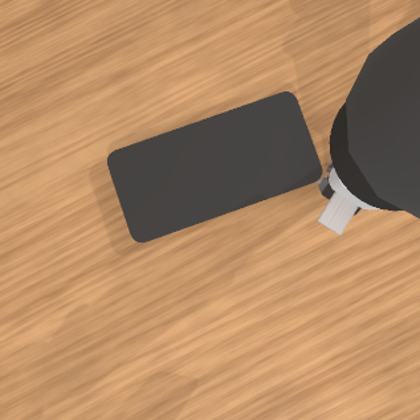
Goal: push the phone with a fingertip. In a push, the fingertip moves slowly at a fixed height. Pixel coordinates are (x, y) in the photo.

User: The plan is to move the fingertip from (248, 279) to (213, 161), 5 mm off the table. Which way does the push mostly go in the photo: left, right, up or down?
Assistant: up

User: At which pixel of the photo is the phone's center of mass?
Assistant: (214, 166)

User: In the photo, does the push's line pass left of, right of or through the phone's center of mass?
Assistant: Through it

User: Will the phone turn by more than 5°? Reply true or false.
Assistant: false
